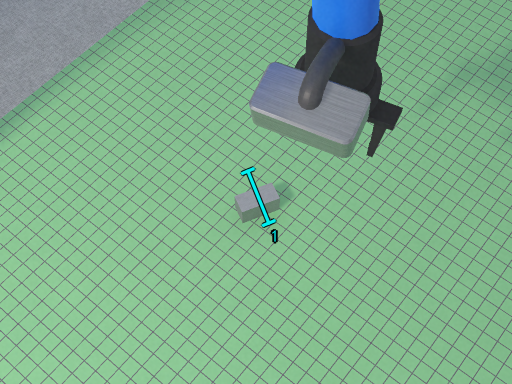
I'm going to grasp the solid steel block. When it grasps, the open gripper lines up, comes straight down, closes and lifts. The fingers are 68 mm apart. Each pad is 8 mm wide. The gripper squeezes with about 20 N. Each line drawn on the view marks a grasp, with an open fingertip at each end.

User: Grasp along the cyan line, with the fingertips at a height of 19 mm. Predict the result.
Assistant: It's held firmly, and lifts cleanly.

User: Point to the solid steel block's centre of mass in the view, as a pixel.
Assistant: [257, 202]
